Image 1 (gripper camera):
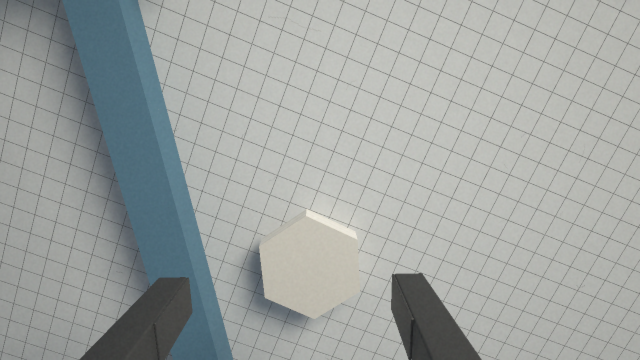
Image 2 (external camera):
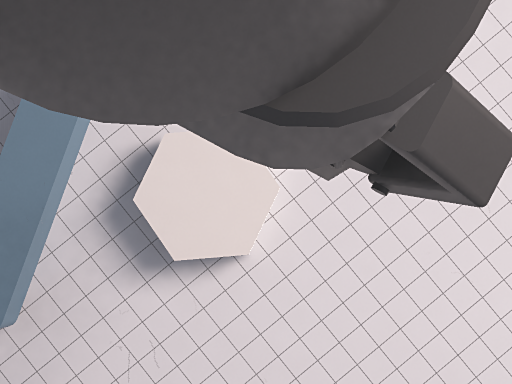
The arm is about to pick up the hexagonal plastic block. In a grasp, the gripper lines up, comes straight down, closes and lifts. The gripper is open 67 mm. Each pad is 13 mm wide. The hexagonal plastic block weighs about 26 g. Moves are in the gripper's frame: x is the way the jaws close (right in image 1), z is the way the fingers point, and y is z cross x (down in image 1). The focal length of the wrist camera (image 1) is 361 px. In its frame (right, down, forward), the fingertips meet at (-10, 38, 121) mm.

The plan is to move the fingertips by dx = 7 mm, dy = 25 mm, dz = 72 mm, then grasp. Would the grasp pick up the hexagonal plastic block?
Yes.

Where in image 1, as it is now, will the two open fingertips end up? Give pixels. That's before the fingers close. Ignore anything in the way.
(253, 265) and (376, 263)

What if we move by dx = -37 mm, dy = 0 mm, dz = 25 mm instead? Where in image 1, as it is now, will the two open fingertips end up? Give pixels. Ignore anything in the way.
(121, 263) and (288, 260)

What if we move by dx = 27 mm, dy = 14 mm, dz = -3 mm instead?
(272, 336) and (472, 332)
